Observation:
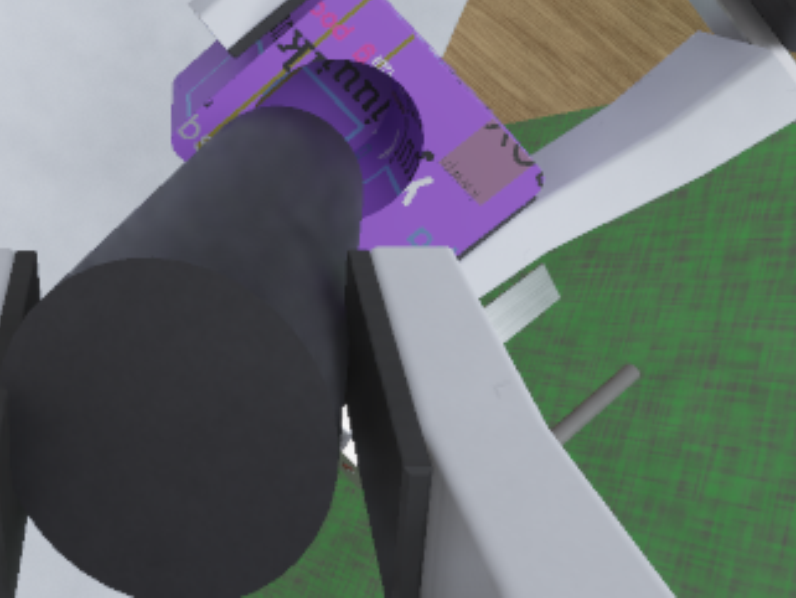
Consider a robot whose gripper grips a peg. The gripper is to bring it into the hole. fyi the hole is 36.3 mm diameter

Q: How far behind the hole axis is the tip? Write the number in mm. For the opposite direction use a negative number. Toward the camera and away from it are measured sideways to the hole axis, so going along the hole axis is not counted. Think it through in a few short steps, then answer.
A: Tip at (279, 187), hole at (333, 142)
Gap along the axis ≈ 13.3 mm
Pushed straight in, it lands at (273, 159)
Its miss has a component of 0.1 px away from the viewer
Scale that way ≈ 4.5 px/mm
Offset = 0.1 / 4.5 = 0.0 mm
Answer: 0.0
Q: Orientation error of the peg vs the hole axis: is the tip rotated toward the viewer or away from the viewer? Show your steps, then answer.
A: Tip at (279, 187)
50 mm back along its center line: (245, 256)
If it were straight, that would be at (312, 333)
The difference has a component of 82.8 px toward the viewer
At about 6.14 px/mm, that's 82.8 / 6.14 = 13.5 mm
Its rear end leans asin(13.5 / 50) = 16° that way, so its tip points away from the viewer
Answer: Away
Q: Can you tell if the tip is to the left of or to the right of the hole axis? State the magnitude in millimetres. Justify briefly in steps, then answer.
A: Tip at (279, 187), hole at (333, 142)
Gap along the axis ≈ 13.3 mm
Pushed straight in, it lands at (273, 159)
Its miss has a component of 63.1 px to the left
Scale that way ≈ 4.88 px/mm
Offset = 63.1 / 4.88 = 12.9 mm
Answer: Left, 12.9 mm
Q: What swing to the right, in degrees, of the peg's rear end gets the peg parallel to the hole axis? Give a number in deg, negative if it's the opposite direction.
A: 7
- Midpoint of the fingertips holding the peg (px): (191, 316)
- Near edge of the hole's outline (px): (310, 62)
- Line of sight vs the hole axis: 24°
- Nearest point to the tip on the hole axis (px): (344, 169)
